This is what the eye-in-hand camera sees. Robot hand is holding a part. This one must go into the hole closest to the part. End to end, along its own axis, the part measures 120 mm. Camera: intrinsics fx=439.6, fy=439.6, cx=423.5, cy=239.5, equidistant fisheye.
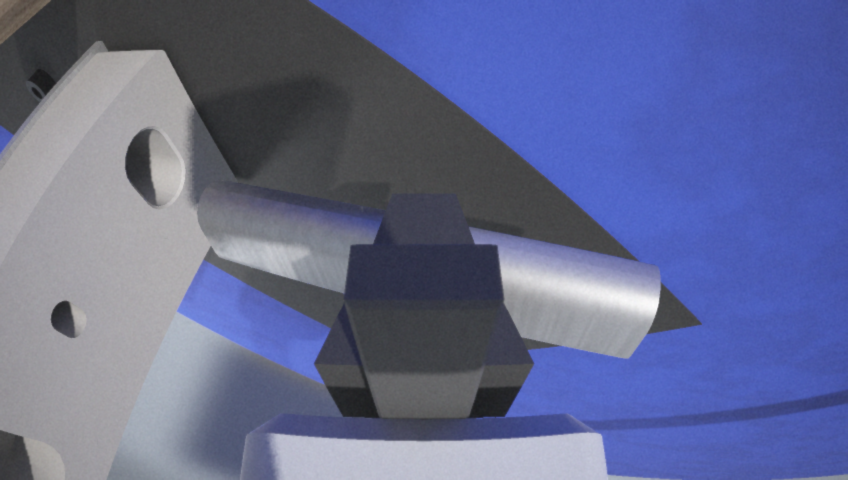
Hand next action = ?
Swing the part's rear end 3 degrees away from the viewer, pivoting on its tip. Twist it 10 degrees anticlockwise, as seen from its rear end. Shift the part 10.9 mm toward the top of the picture. Then slide it straight in.
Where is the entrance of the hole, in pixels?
(157, 168)
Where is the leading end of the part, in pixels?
(223, 220)
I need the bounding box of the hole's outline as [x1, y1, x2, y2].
[127, 129, 183, 206]
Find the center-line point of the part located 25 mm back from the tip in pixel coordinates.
(288, 236)
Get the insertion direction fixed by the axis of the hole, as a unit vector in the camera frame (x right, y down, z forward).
[-0.95, -0.23, 0.19]
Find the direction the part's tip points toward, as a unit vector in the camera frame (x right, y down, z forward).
[-0.95, -0.20, 0.25]
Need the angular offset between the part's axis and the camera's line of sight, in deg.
50 degrees
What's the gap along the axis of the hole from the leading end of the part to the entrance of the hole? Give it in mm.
36.0 mm
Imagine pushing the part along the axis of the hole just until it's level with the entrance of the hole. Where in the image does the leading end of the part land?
(149, 199)
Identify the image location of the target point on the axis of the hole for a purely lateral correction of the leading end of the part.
(232, 186)
